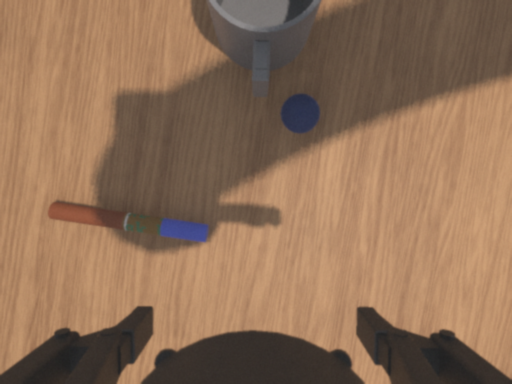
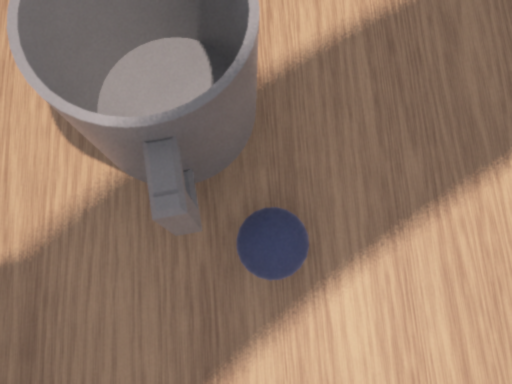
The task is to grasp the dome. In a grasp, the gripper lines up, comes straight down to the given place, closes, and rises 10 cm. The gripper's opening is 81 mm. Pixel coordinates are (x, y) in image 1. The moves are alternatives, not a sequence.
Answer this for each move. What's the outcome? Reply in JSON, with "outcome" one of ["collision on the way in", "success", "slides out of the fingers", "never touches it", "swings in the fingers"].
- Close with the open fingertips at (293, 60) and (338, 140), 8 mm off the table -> {"outcome": "collision on the way in"}
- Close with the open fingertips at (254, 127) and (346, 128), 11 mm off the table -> {"outcome": "slides out of the fingers"}
